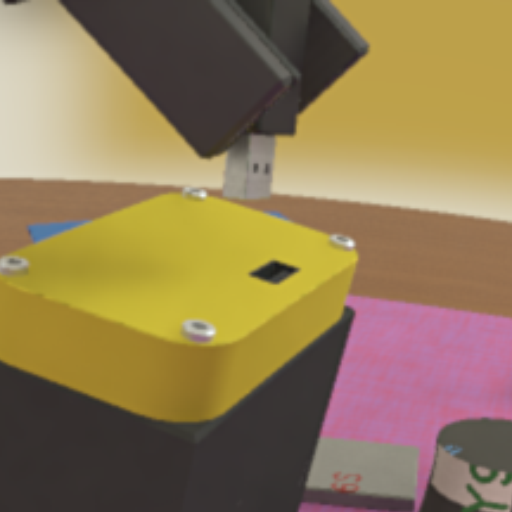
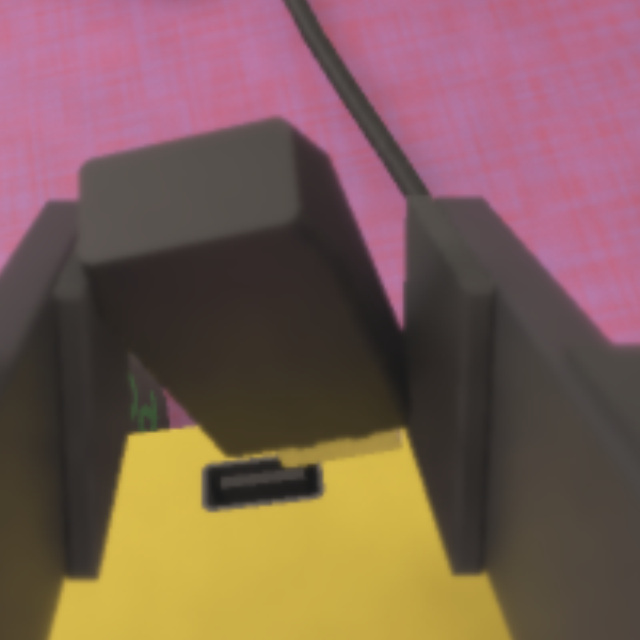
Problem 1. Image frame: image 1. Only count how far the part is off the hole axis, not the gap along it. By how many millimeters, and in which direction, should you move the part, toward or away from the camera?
7.5 mm away from the camera
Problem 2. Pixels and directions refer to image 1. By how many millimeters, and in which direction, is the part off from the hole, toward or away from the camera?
7.5 mm toward the camera
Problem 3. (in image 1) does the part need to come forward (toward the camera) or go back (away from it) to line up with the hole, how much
back, 7.5 mm
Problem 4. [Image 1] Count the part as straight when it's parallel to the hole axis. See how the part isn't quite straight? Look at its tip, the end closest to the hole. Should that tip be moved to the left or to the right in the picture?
Left
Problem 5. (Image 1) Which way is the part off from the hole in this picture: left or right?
left
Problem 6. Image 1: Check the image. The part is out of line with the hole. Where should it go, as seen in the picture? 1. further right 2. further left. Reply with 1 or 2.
1
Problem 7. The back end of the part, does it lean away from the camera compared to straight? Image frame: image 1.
Yes
